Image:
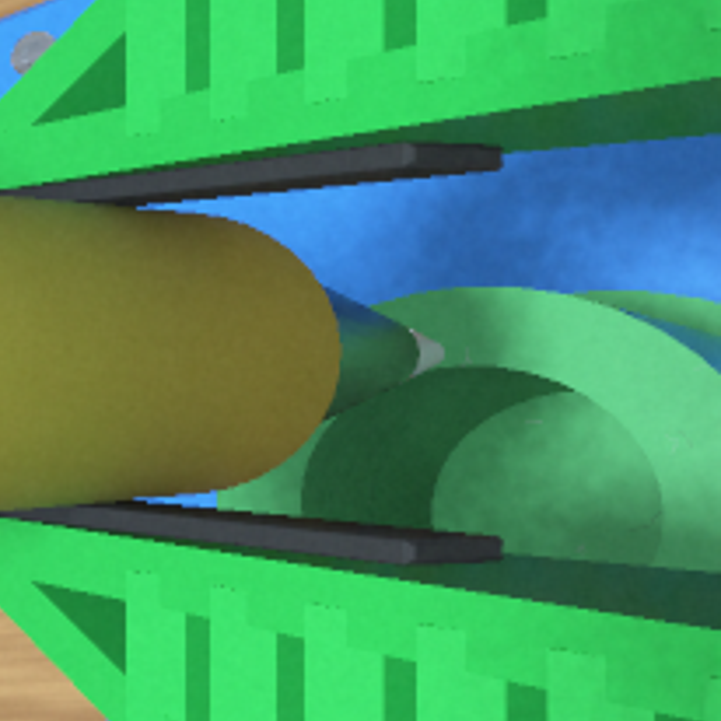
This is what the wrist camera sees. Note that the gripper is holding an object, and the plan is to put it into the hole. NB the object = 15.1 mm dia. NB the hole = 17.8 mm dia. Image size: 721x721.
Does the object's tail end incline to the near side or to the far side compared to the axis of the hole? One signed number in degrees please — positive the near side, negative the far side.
+1
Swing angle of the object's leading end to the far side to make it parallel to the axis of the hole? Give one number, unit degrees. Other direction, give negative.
-1
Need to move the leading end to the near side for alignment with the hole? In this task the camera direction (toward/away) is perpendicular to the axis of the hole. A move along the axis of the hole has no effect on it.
Yes
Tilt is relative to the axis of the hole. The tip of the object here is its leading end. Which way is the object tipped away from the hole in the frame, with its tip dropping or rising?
rising
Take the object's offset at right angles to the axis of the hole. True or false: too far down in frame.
False
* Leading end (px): [430, 353]
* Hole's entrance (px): [468, 506]
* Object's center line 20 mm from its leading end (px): [277, 353]
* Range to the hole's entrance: 13.5 cm
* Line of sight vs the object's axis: 19°
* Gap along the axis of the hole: 2 mm
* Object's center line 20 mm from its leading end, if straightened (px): [276, 322]
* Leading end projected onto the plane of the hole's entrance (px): [442, 355]
